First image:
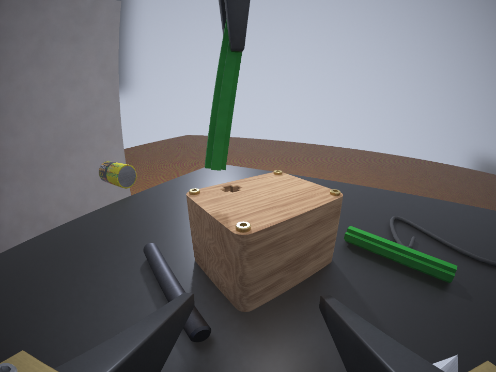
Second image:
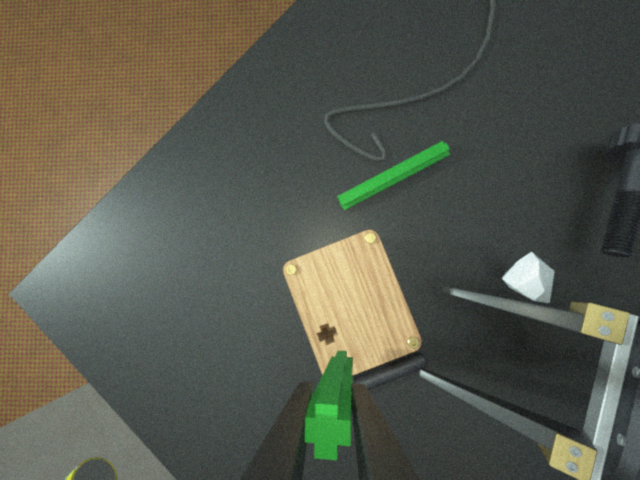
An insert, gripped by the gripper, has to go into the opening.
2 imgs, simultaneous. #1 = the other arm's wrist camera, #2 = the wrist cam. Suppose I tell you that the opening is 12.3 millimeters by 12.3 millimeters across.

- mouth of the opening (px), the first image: [231, 188]
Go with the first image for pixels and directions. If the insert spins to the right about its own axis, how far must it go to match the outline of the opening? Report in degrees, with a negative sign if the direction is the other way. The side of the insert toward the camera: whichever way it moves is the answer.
22
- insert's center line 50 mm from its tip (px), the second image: [336, 385]
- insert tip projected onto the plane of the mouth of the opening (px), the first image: [216, 194]
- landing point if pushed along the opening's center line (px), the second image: [341, 352]
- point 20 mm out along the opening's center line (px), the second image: [326, 344]
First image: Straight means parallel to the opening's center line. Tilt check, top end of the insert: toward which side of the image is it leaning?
Right
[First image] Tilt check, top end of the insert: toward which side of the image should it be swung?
Left
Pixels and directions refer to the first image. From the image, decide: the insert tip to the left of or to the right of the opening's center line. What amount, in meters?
left, 0.0095 m
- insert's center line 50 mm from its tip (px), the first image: [226, 82]
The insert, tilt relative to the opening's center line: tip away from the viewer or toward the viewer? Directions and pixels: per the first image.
toward
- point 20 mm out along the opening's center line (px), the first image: [230, 157]
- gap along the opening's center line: 0.0164 m
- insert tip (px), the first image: [214, 168]
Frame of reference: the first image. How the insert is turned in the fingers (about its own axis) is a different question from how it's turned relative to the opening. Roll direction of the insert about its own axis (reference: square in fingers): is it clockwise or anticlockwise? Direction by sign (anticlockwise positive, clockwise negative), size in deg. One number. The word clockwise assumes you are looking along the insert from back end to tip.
0
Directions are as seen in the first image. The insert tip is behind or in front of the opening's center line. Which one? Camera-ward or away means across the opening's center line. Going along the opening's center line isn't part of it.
in front
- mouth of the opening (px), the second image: [327, 334]
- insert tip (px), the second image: [342, 361]
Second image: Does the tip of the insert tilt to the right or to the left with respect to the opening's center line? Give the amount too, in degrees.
right, 4 degrees
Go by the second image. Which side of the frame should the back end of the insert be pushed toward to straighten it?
Right
